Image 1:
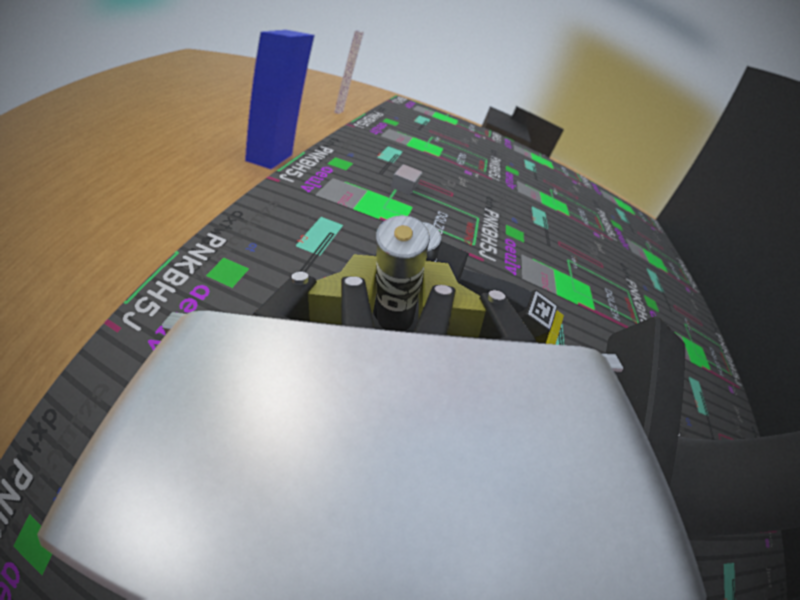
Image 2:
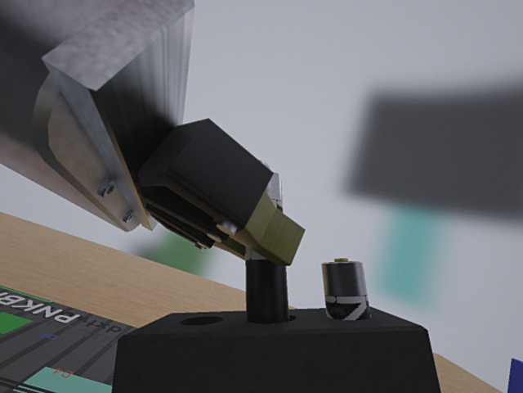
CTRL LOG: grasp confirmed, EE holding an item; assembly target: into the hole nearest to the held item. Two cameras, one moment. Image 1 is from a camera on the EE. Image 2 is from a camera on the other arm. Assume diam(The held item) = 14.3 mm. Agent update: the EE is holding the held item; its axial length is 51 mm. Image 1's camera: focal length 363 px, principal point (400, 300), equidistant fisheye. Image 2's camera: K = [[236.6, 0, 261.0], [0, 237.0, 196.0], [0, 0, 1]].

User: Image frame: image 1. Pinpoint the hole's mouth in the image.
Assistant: (391, 308)
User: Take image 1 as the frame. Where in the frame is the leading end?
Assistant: (395, 316)
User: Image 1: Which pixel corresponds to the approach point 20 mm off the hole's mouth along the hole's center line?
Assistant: (392, 281)
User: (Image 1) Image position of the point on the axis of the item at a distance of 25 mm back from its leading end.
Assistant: (398, 283)
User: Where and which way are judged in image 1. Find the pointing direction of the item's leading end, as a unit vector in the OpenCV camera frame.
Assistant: [-0.05, 0.47, 0.88]
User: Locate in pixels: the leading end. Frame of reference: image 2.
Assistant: (267, 319)
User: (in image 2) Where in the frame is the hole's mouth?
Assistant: (274, 318)
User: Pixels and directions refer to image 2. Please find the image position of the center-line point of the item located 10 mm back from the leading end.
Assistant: (266, 287)
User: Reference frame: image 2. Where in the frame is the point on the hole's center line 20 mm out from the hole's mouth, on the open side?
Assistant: (271, 257)
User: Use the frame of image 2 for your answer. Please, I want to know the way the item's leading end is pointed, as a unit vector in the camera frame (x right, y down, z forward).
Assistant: [0.03, 0.96, -0.28]
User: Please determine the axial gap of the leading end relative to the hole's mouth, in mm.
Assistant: 0
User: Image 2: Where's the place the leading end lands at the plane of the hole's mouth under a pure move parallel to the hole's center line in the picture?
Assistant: (267, 320)
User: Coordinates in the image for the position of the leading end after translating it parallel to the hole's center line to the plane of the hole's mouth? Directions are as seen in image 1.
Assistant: (395, 316)
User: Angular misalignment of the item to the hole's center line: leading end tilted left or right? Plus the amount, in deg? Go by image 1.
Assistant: 1 degree left
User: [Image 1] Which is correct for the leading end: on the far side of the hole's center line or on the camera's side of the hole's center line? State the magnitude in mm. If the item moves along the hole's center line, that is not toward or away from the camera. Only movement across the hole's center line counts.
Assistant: 3 mm to the camera's side
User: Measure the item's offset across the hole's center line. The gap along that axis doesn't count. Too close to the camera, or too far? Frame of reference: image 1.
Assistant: Too close.
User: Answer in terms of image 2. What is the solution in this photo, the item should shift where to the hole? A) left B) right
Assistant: B
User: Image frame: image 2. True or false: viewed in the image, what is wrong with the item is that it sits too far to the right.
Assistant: False
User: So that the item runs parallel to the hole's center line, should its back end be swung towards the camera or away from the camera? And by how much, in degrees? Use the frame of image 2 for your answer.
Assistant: 0 degrees
